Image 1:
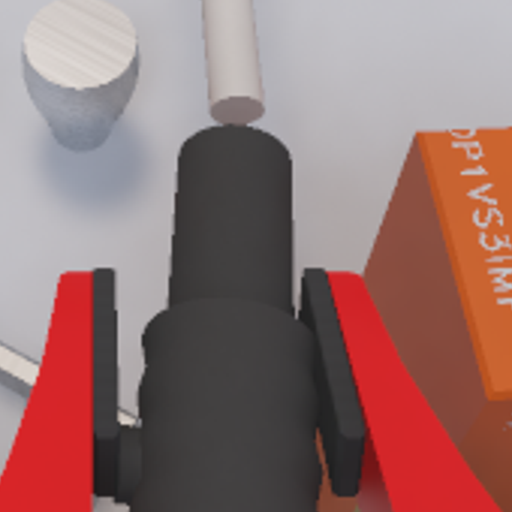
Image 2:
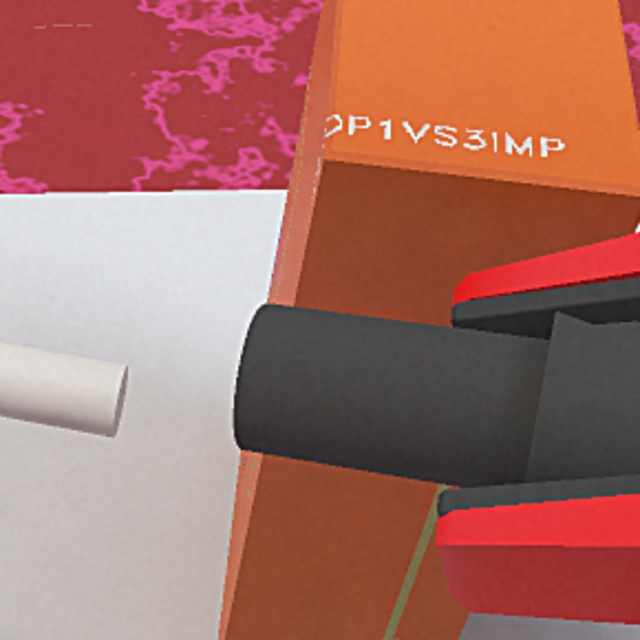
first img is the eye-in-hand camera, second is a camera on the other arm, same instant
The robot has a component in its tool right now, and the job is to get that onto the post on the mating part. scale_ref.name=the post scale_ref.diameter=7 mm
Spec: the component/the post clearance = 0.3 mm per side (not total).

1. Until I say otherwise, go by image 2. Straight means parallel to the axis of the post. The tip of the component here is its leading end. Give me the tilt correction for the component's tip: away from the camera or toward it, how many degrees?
Toward the camera, 11°
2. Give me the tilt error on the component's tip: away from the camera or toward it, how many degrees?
Away from the camera, 11°
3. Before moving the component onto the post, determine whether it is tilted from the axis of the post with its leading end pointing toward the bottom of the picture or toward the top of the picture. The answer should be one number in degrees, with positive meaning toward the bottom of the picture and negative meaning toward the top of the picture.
1
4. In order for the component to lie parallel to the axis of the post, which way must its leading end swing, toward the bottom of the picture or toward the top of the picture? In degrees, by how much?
up, 1 degree
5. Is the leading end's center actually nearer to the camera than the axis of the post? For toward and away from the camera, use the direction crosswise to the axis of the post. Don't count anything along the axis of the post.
yes
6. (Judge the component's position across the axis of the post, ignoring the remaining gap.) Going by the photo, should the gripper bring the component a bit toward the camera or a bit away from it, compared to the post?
A bit away from the camera, 7.2 mm.
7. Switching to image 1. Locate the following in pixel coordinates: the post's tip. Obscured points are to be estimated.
(237, 111)
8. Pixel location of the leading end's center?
(234, 159)
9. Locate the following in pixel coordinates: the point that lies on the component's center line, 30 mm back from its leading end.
(227, 409)
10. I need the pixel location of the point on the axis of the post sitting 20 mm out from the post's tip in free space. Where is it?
(251, 261)
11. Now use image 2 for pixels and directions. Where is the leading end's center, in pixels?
(251, 376)
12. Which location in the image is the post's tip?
(120, 401)
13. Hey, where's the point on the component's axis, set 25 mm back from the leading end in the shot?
(554, 422)
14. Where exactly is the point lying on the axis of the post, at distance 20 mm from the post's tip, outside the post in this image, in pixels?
(334, 440)
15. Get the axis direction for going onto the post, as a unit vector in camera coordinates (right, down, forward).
[-0.97, -0.19, 0.16]
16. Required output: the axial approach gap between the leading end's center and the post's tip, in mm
11.6 mm
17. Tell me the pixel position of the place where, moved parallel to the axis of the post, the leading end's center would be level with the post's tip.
(121, 353)
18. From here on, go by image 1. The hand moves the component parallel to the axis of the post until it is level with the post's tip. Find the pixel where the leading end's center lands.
(227, 74)
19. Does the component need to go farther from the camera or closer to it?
Farther from the camera, by 8.4 mm.
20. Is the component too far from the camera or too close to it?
Too close to the camera, by 8.4 mm.
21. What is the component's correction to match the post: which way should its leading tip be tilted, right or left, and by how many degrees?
Left, 5 degrees
